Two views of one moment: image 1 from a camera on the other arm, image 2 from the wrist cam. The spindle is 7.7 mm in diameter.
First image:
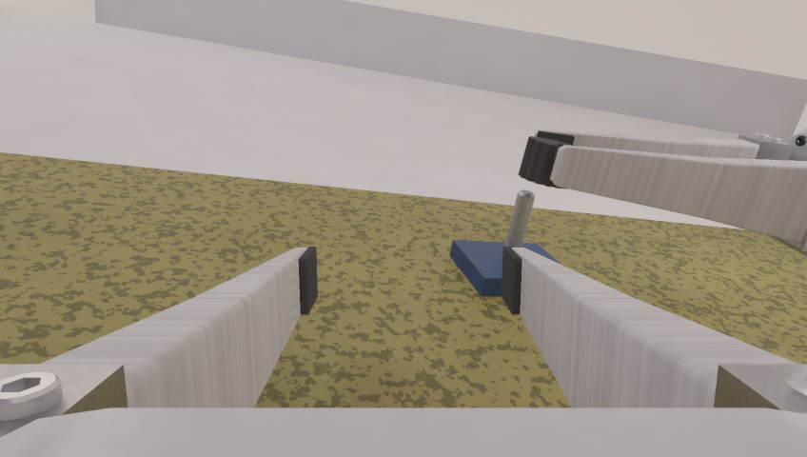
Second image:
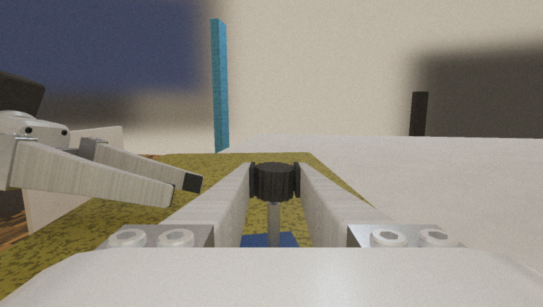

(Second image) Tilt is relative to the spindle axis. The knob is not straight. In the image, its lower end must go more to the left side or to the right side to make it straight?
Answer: right
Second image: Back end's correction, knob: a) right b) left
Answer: b
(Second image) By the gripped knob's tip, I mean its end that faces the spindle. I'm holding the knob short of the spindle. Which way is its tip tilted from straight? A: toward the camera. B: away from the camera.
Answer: B
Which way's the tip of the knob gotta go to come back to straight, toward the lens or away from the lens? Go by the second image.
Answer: Toward
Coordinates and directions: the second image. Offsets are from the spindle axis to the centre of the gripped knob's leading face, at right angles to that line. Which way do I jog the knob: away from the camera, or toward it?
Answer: away
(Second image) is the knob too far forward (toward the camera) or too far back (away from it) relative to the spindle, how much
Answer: too far forward, 6.3 mm
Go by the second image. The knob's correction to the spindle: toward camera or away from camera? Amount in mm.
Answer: Away from camera, 6.3 mm.
